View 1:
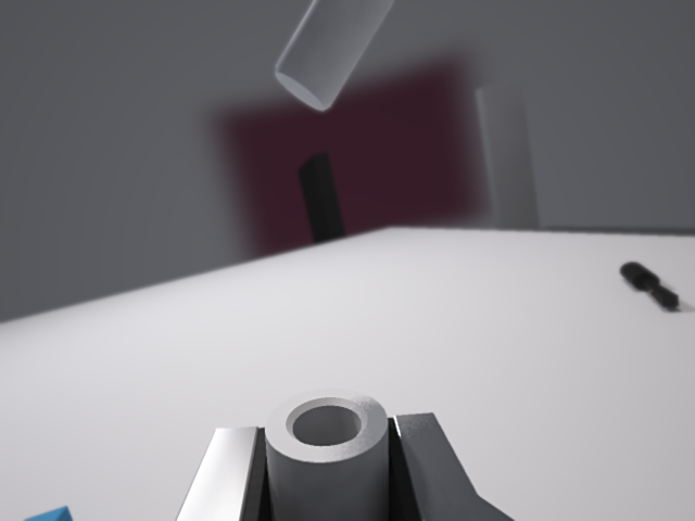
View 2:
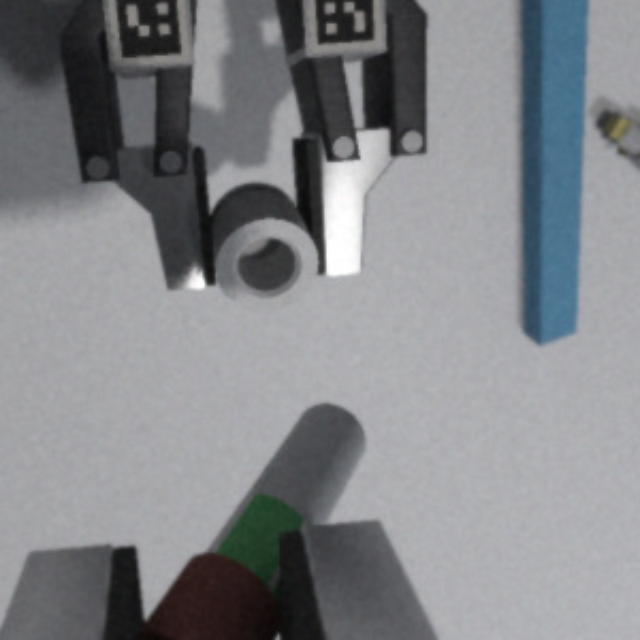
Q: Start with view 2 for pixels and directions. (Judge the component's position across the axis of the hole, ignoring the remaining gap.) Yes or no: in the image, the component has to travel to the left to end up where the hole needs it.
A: Yes

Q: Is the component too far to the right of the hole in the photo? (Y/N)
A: Y

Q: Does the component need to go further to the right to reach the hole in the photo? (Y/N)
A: N

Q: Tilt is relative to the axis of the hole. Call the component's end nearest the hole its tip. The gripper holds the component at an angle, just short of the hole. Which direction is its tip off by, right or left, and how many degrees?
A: Right, 33 degrees

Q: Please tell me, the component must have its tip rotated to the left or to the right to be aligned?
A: To the left.

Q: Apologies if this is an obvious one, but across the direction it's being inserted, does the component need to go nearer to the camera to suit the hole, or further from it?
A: further

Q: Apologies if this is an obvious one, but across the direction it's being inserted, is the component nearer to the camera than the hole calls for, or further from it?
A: nearer
